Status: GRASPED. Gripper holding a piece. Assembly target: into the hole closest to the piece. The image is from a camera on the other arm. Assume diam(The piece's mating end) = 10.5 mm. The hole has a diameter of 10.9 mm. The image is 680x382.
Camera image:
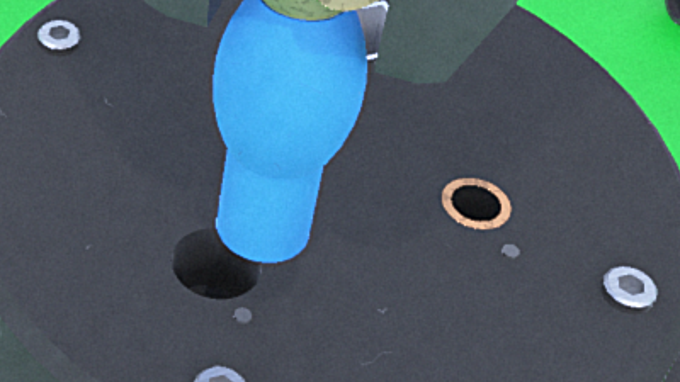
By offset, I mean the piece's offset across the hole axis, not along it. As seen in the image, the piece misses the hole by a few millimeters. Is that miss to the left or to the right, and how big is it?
To the right, 4.6 mm
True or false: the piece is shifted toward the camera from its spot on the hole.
True
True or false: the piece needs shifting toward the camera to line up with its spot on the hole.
False
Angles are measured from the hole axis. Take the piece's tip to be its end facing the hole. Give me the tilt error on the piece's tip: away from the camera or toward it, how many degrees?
Toward the camera, 7°
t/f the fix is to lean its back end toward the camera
true
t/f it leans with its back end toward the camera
false
